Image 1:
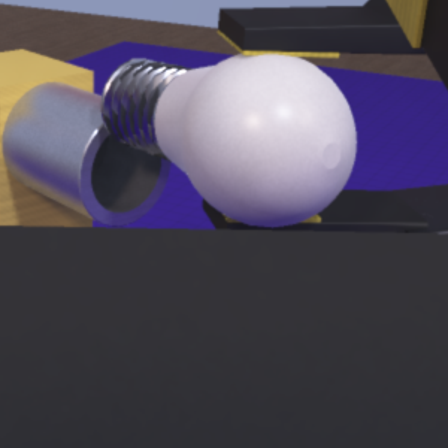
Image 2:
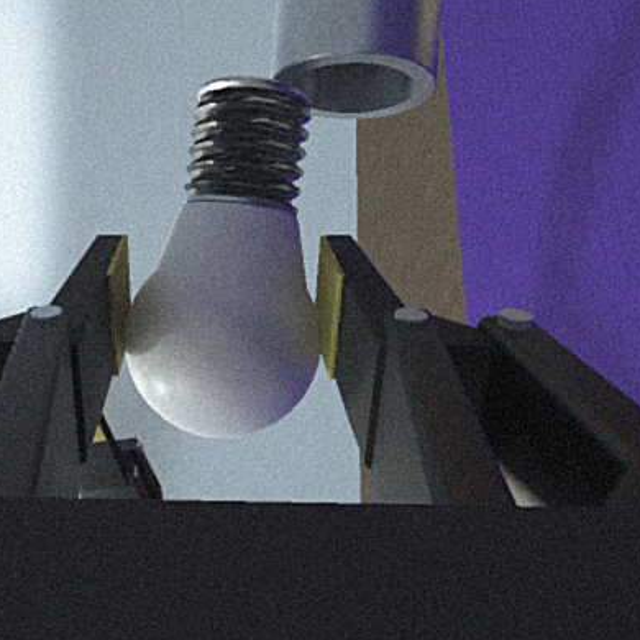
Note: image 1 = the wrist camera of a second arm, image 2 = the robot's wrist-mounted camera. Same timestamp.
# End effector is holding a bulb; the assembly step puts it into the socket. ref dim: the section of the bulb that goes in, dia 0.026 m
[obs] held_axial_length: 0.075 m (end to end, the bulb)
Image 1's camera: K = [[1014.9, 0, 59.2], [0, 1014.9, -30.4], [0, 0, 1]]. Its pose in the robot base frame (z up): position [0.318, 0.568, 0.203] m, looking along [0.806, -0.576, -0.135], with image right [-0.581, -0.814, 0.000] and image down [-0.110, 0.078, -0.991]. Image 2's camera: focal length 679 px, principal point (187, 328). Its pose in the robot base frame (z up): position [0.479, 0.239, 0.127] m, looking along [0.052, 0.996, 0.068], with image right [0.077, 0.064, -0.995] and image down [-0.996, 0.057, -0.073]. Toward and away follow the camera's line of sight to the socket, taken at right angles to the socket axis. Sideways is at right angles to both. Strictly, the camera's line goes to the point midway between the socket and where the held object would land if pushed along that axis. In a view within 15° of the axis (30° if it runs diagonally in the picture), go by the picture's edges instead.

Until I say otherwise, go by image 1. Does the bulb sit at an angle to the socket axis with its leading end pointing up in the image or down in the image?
down

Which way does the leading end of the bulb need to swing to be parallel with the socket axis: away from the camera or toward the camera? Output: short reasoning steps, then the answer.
If it were straight, the bulb would be seen about 42° from end-on
It's seen about 38° from end-on
Its back end leans 42 - 38 = 4° toward the camera, so its leading end points away from the camera
Final answer: toward

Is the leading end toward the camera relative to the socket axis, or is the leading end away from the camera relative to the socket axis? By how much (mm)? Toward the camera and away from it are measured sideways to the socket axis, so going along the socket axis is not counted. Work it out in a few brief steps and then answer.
Image 1: leading end at (134, 101), socket at (127, 168)
Image 2: leading end at (254, 96), socket at (350, 90)
Let g be the gap along the axis, d the offset away from image 1's camera, and s the offset downward in image 1
s ≈ -18.8 mm
In image 1 it looks -5.0 mm out along the axis: 0.68 g + 0.73 d + 0.03 s = -5.0
In image 2 it looks 1.2 mm out along the axis: 0.92 g - 0.32 d + 0.22 s = 1.2
Solving: g = 2.8 mm, d = -8.7 mm
Final answer: toward, 8.7 mm
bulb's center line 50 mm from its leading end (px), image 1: (256, 134)
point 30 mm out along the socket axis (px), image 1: (197, 198)
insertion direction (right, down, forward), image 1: [-0.58, -0.11, 0.81]
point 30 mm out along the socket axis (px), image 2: (341, 226)
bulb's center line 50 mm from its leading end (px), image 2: (224, 324)
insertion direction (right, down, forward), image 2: [0.08, -1.00, 0.05]
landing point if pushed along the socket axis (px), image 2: (255, 84)
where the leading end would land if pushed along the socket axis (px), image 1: (128, 99)

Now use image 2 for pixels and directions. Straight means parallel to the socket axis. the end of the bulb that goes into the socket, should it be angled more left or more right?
left

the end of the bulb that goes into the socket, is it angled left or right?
right
